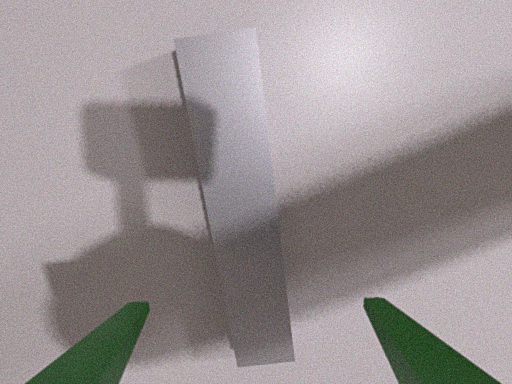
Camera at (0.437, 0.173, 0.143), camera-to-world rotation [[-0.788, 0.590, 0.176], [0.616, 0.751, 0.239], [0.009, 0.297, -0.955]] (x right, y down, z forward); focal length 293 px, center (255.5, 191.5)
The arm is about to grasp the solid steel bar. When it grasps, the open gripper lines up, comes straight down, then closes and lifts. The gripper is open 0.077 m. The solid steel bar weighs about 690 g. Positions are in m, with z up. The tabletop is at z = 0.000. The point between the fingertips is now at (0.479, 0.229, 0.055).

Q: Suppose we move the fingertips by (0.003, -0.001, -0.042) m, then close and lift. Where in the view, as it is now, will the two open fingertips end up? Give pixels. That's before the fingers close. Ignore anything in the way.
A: (172, 250) and (326, 248)

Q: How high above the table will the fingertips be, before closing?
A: 0.013 m

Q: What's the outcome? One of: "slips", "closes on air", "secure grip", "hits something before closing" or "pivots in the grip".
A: secure grip

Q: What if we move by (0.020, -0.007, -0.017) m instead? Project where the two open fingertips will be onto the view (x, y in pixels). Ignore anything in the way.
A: (116, 292) and (299, 289)
